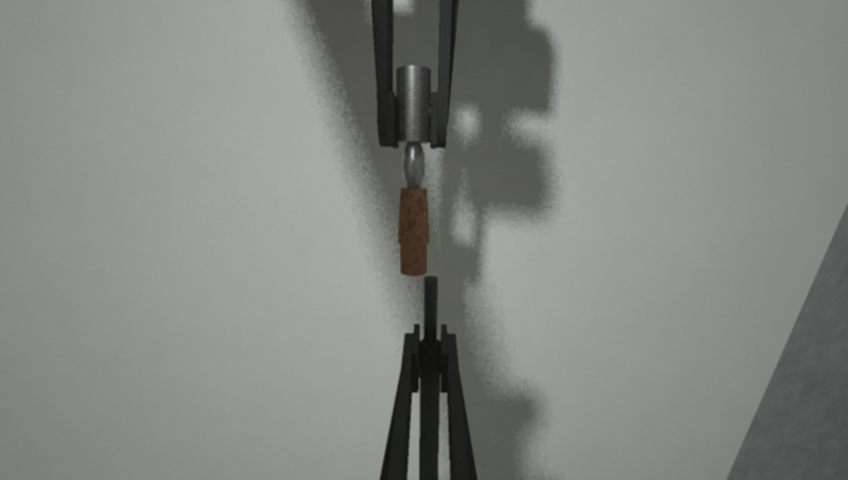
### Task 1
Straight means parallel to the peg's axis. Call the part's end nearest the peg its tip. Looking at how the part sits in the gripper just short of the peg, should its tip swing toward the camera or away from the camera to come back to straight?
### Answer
Its tip should swing 4° away from the camera.

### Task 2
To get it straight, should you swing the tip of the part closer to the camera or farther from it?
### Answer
farther

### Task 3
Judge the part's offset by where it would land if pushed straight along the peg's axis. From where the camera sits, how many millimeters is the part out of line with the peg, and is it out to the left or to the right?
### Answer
6.5 mm, to the left
